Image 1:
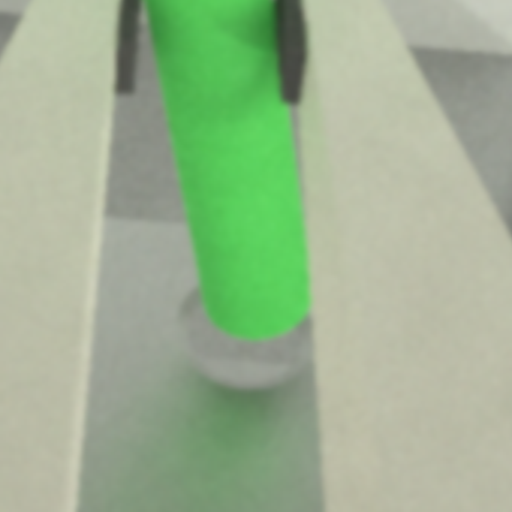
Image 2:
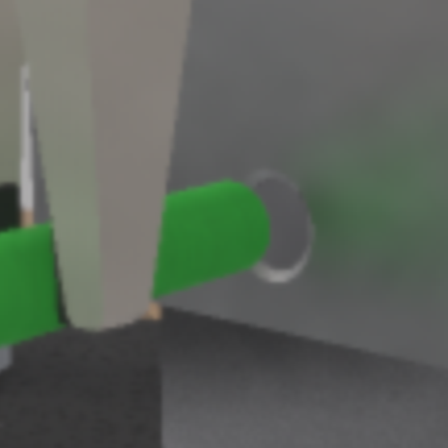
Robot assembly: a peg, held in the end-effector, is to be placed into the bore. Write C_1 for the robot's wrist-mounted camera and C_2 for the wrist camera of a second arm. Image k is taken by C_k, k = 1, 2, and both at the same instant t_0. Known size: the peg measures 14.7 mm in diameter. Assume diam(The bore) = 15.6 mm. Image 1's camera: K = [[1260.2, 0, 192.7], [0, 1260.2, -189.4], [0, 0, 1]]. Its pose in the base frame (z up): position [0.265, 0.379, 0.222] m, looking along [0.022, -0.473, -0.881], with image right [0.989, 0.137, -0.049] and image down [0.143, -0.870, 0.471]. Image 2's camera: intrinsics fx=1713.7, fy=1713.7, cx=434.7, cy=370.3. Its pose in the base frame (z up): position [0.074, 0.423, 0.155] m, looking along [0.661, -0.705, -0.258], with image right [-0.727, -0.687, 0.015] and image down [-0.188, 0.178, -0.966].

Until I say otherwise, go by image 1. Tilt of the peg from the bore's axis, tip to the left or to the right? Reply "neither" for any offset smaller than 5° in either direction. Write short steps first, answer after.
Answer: Tip at (258, 296)
30 mm back along its center line: (229, 124)
If it were straight, that would be at (281, 125)
The difference has a component of 51.1 px to the left
At about 8.24 px/mm, that's 51.1 / 8.24 = 6.2 mm
Its tail end leans asin(6.2 / 30) = 12° that way, so its tip points to the right
So: right

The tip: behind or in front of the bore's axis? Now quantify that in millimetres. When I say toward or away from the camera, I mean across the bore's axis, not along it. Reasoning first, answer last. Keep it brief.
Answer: Image 1: tip at (258, 296), bore at (245, 328)
Image 2: tip at (234, 225), bore at (271, 225)
Let g be the gap along the axis, d the offset away from image 1's camera, and s the offset to the right in image 1
s ≈ 1.3 mm
In image 1 it looks 4.1 mm out along the axis: 0.64 g + 0.77 d = 4.1
In image 2 it looks -1.1 mm across the axis (down is positive): 0.94 d - 0.34 s = -1.1
Solving: g = 7.2 mm, d = -0.7 mm
So: 0.7 mm in front

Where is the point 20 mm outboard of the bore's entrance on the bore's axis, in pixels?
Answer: (258, 222)

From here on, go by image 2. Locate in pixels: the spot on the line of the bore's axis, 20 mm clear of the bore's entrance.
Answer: (181, 242)

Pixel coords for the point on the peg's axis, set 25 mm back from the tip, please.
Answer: (141, 251)

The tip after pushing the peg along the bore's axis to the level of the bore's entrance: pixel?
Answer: (265, 220)

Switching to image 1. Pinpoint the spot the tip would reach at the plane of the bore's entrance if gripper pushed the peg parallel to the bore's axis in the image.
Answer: (253, 334)

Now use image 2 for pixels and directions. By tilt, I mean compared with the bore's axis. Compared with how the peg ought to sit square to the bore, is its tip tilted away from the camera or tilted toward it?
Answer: Away from the camera

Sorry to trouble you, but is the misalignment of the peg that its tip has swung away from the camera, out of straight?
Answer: Yes
